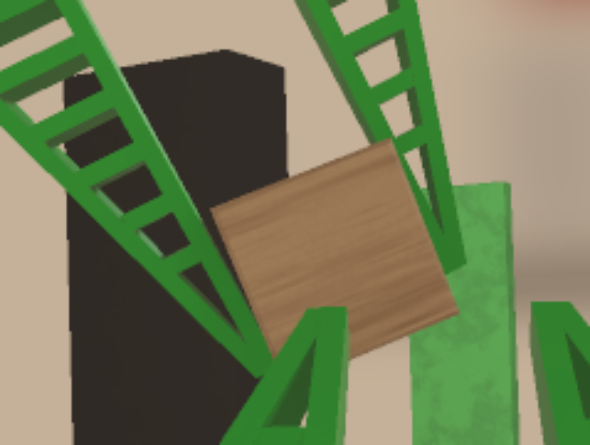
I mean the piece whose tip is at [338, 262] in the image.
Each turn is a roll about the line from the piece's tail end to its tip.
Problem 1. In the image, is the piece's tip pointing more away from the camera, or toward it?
Toward

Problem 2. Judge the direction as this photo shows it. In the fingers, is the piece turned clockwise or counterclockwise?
Clockwise
